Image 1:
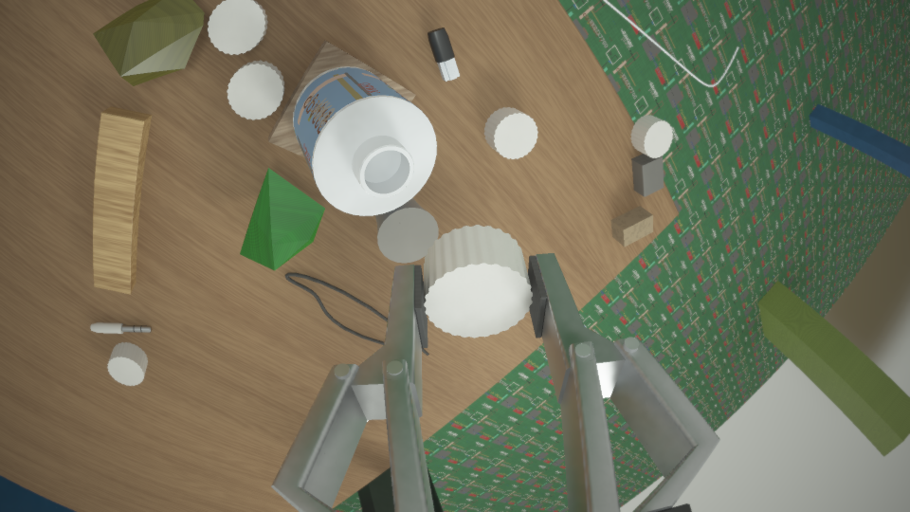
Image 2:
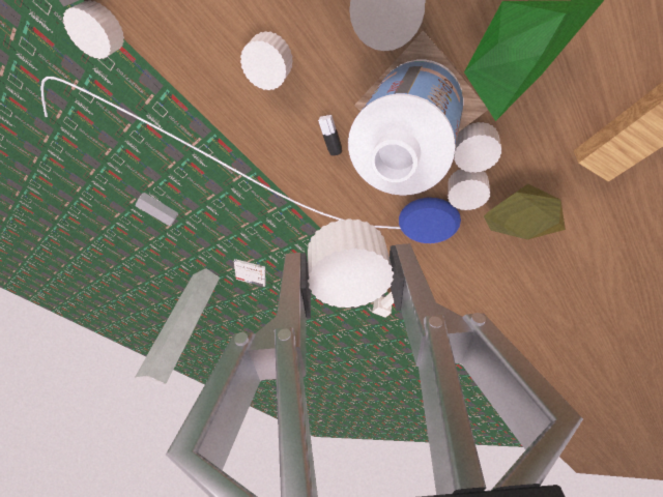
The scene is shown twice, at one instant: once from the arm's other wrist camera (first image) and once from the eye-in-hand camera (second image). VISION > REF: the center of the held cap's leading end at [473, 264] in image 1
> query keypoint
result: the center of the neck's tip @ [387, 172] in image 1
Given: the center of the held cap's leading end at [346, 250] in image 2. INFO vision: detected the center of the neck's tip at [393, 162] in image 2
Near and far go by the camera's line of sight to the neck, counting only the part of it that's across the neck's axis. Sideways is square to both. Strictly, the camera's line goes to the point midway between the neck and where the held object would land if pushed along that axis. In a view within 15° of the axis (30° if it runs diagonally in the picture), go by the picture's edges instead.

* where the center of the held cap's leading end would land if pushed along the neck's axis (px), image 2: [386, 163]
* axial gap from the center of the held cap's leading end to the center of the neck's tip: 87.8 mm
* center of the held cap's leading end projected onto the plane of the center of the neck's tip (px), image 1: [394, 168]
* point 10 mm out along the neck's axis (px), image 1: [393, 180]
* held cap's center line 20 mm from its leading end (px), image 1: [478, 303]
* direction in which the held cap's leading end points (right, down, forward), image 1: [-0.06, -0.66, 0.74]
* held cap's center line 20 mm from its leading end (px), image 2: [350, 280]
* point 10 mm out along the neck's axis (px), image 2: [390, 170]

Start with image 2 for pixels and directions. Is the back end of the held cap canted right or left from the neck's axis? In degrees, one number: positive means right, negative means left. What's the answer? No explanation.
+21
